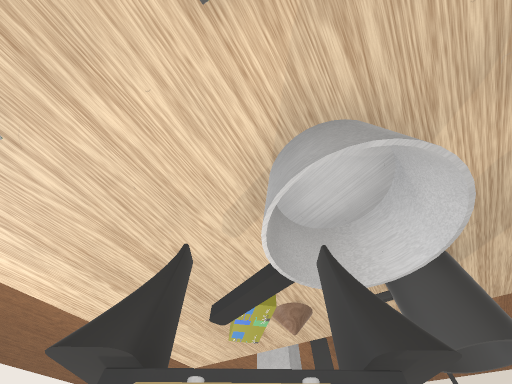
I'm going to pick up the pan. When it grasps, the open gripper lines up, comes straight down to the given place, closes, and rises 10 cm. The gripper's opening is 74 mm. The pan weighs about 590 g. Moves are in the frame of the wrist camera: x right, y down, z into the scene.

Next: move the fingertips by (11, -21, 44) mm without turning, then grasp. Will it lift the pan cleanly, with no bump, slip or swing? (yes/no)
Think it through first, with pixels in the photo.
Open fingertips: (222, 210) and (315, 211)
Their height above the table: 44 mm
Way in: clear.
The fingers overlap it by 25 mm from their tips.
Width at the pads: 6 mm
Once gripped, the pads press on it head-on.
Weight: about 590 g
Center of mass: (333, 204), 61 mm horizontally from the middle of where it's gripped
The pads can hold that.
Answer: yes

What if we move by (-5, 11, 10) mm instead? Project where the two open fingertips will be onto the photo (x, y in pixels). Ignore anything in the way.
(188, 266) and (306, 267)

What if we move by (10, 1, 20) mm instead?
(214, 245) and (323, 246)

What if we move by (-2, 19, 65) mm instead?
(211, 253) and (294, 254)

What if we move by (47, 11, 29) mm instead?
(269, 256) and (372, 257)

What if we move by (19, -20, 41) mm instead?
(232, 211) and (327, 212)

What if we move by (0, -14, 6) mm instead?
(194, 227) and (315, 228)

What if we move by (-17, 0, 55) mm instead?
(191, 233) and (278, 234)
